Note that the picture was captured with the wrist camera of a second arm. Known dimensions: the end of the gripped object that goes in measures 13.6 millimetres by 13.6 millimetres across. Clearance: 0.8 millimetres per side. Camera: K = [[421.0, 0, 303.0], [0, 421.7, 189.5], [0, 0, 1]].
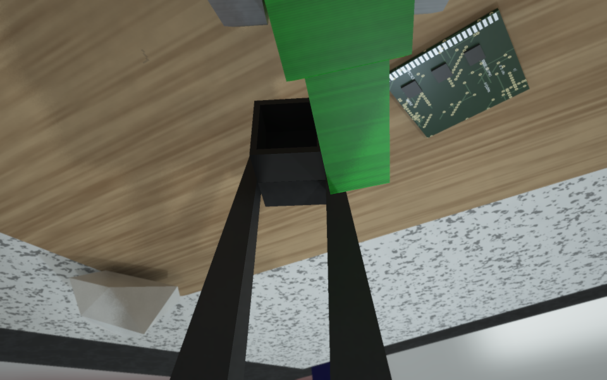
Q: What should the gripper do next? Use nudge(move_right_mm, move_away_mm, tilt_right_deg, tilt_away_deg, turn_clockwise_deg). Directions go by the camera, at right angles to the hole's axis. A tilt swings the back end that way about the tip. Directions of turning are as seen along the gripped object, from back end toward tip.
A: nudge(-15.7, 15.8, 5, -1, 7)
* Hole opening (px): (287, 124)
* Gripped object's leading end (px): (354, 165)
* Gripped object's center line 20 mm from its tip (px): (347, 104)
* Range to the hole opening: 11.1 cm
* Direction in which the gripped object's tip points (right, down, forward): [0.17, 0.54, 0.82]
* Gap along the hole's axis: 1.6 mm
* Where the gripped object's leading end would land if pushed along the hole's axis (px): (354, 169)
